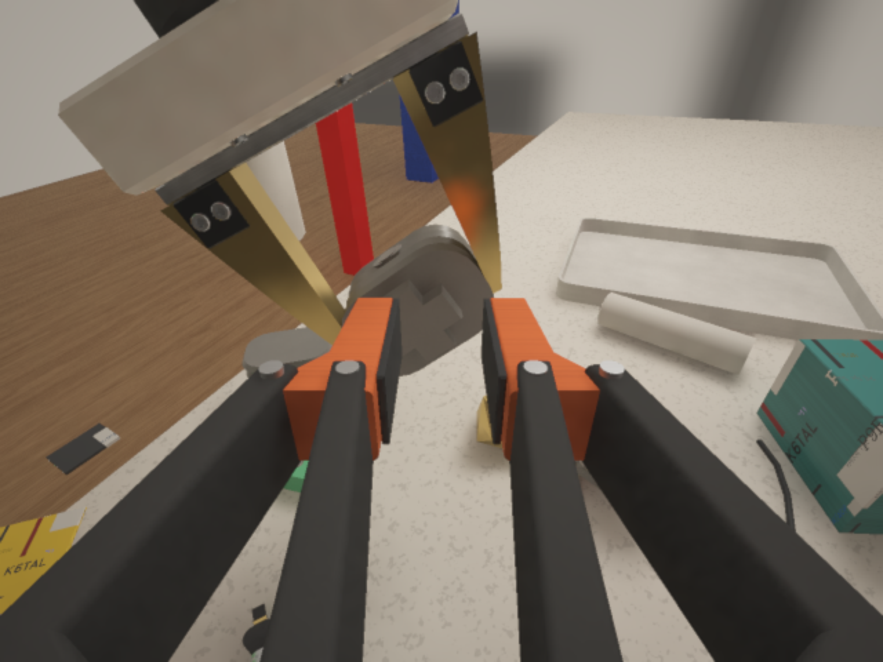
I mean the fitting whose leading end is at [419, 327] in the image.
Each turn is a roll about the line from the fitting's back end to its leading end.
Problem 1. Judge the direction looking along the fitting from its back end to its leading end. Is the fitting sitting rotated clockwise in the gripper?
yes
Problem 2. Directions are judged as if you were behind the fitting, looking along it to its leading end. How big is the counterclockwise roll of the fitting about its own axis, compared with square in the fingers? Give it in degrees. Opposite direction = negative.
-9
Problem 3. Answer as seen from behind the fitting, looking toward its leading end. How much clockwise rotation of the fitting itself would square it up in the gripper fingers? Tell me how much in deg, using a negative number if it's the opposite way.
-9
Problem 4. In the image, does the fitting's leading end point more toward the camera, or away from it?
toward
